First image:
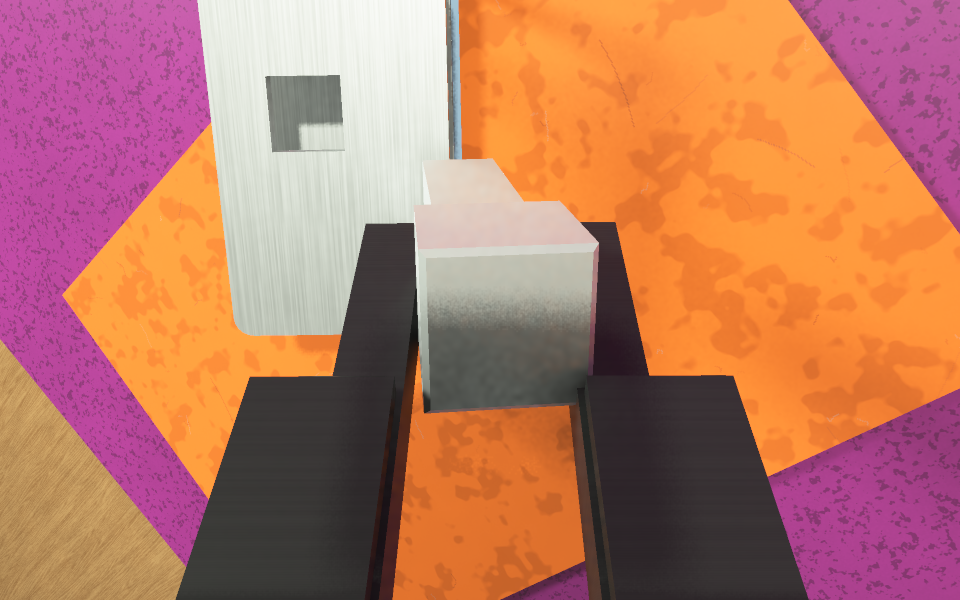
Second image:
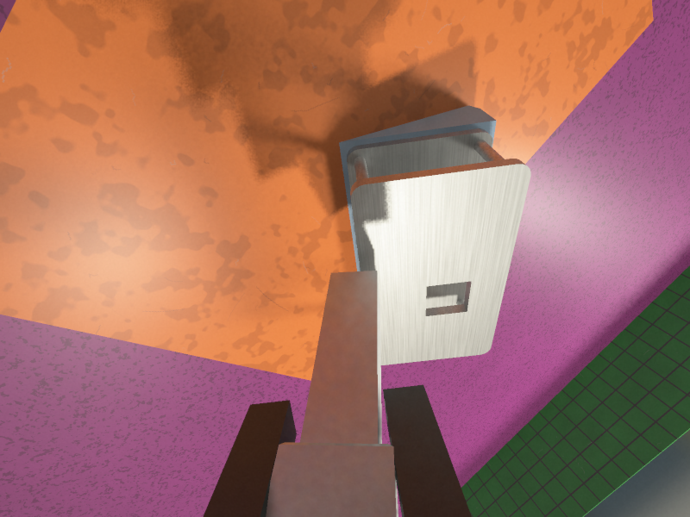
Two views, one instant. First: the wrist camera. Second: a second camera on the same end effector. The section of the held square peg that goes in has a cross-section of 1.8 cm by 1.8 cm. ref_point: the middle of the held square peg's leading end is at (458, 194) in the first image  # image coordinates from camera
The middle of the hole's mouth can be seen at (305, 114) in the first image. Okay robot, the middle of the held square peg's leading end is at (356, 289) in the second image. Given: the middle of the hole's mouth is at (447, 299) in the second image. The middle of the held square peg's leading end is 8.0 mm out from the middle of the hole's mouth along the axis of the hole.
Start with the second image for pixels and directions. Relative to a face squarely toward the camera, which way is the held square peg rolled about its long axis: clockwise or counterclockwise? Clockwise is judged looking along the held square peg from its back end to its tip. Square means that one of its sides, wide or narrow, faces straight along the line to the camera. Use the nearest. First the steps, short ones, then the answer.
Across its tip, its midline runs from (334, 290) to (378, 288)
Square to the camera, that would run from (333, 287) to (378, 291)
So it's rolled about 9° counterclockwise
So: Counterclockwise

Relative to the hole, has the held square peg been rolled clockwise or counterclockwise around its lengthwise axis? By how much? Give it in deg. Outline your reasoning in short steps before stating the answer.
Across its tip, its midline runs from (334, 290) to (378, 288)
Matched to the hole, that would run from (334, 290) to (378, 288)
So it's rolled about 0°
So: 0°

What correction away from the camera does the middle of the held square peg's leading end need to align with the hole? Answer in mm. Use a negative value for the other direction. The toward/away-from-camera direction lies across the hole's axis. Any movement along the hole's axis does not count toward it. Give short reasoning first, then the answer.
The second image: tip at (356, 289), hole at (447, 299)
The first image: tip at (458, 194), hole at (305, 114)
Let g be the gap along the axis, d the offset away from the second image's camera, and s the offset to the right in the second image
s ≈ -36.2 mm
In the second image it looks -15.1 mm out along the axis: 0.75 g + 0.66 d + 0.1 s = -15.1
In the first image it looks 28.2 mm across the axis (down is positive): -1.0 d - 0.05 s = 28.2
Solving: g = 7.9 mm, d = -26.4 mm
So: 26.4

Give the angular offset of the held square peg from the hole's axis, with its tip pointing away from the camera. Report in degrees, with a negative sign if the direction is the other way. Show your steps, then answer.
Tip at (356, 289)
50 mm back along its center line: (347, 405)
If it were straight, that would be at (367, 410)
The difference has a component of 7.1 px toward the camera
At about 1.93 px/mm, that's 7.1 / 1.93 = 3.7 mm
Its back end leans asin(3.7 / 50) = 4° that way, so its tip points away from the camera
So: 4

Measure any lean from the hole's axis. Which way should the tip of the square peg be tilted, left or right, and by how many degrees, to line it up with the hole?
Left, 5 degrees
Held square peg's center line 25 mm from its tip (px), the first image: (466, 217)
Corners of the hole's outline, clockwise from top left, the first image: (265, 76), (339, 75), (344, 151), (272, 152)
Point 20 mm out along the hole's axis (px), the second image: (461, 334)
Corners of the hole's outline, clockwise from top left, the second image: (426, 286), (471, 281), (467, 311), (425, 316)
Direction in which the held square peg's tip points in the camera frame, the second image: [0.07, -0.58, 0.81]
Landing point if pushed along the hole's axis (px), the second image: (355, 276)
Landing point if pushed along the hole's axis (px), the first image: (459, 189)
